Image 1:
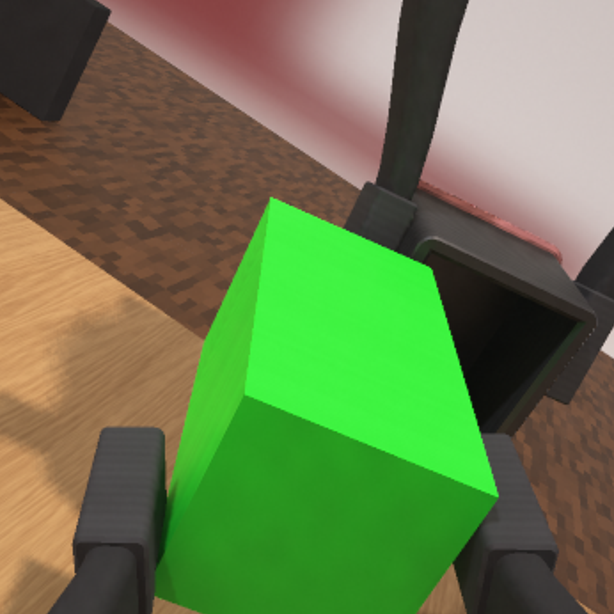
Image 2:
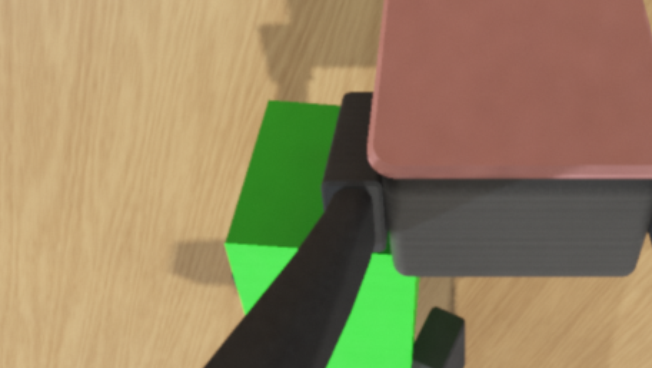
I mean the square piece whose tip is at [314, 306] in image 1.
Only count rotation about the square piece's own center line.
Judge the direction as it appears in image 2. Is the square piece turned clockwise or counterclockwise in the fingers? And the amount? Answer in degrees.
Counterclockwise, 22°
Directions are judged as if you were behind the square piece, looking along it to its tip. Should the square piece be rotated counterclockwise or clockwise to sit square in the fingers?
Counterclockwise
